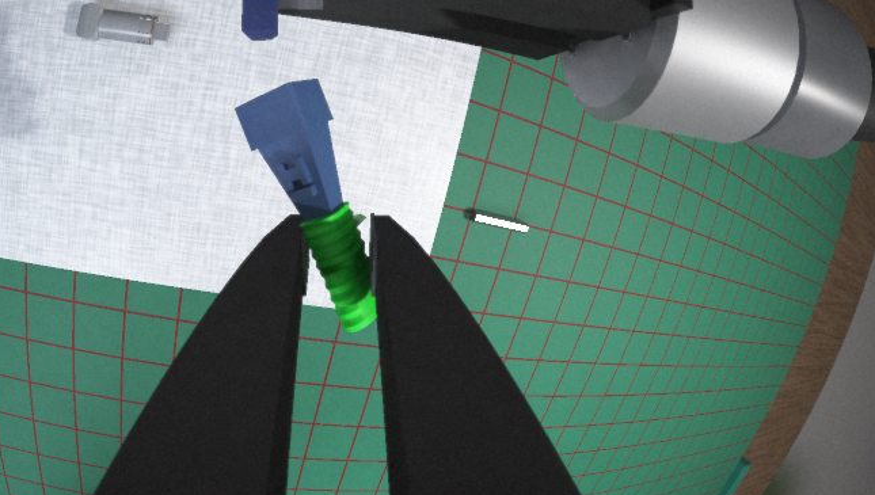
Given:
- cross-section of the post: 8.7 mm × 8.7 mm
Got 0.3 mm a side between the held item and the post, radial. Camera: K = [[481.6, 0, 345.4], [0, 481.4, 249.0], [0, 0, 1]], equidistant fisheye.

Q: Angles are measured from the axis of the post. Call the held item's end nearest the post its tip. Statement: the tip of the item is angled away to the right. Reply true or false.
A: false

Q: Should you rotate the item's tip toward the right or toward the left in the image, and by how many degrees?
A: Toward the right, 21°

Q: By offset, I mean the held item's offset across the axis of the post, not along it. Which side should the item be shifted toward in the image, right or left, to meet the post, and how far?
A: Left, 4.8 mm

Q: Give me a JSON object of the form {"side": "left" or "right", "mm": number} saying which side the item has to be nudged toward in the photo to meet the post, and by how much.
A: {"side": "left", "mm": 4.8}

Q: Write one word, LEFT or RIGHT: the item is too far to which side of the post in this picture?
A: RIGHT
